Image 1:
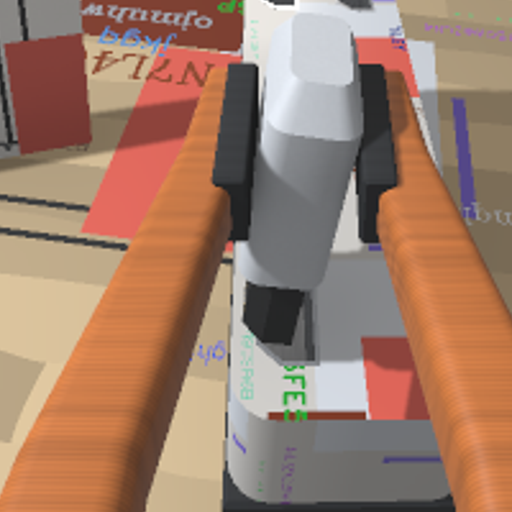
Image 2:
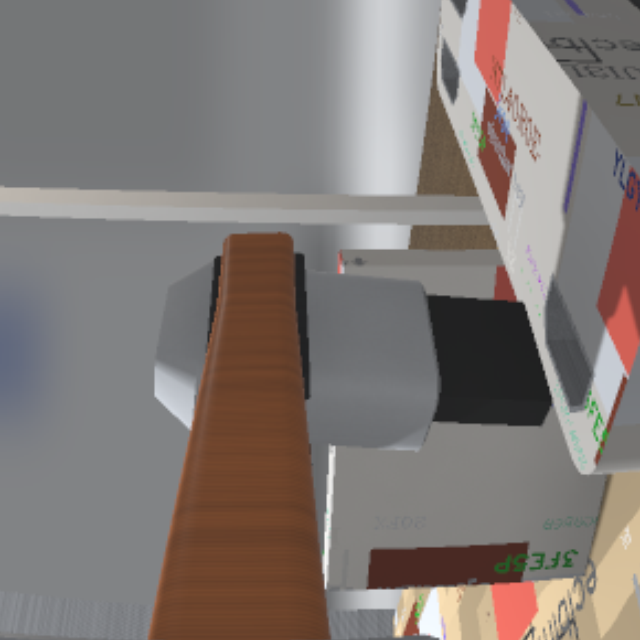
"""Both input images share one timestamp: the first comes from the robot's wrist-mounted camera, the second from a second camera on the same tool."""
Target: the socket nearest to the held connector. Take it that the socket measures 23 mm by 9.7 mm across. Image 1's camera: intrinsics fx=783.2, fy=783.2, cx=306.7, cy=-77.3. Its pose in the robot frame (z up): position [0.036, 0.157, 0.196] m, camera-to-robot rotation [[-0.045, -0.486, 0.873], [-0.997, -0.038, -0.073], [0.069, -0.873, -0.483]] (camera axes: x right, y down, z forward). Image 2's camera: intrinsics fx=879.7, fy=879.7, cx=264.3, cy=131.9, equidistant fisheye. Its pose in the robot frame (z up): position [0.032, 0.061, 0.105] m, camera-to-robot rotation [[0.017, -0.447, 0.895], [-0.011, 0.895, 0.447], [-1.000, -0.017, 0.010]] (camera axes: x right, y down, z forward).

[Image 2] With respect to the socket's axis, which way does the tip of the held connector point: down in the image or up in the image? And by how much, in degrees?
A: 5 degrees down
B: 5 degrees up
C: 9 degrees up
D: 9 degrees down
A
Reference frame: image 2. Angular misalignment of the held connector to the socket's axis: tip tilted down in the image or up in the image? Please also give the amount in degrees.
down, 5 degrees
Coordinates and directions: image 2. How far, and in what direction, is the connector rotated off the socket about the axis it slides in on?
3 degrees clockwise
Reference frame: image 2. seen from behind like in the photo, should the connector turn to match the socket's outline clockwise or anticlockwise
anticlockwise
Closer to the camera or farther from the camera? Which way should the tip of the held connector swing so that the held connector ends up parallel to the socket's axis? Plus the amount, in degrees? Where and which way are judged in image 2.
closer, 3 degrees
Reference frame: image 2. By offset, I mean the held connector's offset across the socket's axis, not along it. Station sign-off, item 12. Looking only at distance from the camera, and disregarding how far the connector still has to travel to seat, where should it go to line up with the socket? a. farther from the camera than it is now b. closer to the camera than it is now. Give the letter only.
b
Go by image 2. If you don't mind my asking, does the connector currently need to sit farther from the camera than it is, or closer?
closer
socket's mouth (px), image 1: (286, 302)
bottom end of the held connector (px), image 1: (269, 287)
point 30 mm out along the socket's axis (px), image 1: (296, 192)
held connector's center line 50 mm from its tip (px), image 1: (314, 80)
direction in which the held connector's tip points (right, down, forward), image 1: [-0.17, 0.87, 0.46]
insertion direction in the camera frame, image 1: [-0.07, 0.87, 0.48]
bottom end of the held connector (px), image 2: (530, 369)
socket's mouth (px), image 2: (564, 349)
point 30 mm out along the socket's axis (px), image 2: (373, 352)
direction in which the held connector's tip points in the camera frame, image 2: [0.99, 0.11, 0.02]
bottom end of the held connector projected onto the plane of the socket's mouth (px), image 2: (560, 368)
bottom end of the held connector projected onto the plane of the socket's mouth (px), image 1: (267, 304)
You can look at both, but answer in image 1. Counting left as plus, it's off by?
4 mm
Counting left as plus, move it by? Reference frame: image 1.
-4 mm
